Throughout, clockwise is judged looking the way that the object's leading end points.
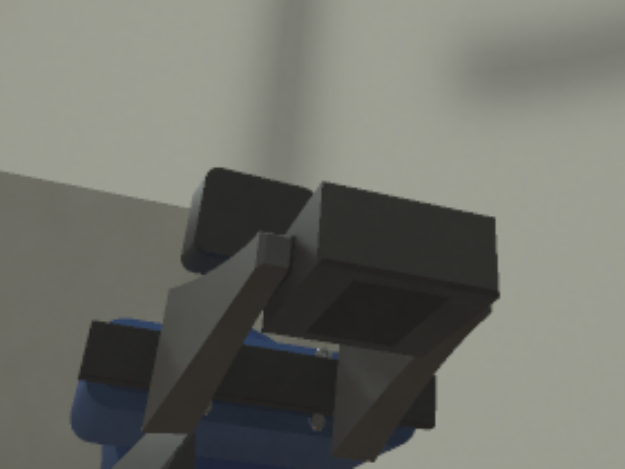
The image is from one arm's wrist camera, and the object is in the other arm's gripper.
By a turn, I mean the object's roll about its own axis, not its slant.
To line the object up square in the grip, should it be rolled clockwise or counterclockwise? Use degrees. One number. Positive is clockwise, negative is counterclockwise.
-0.6
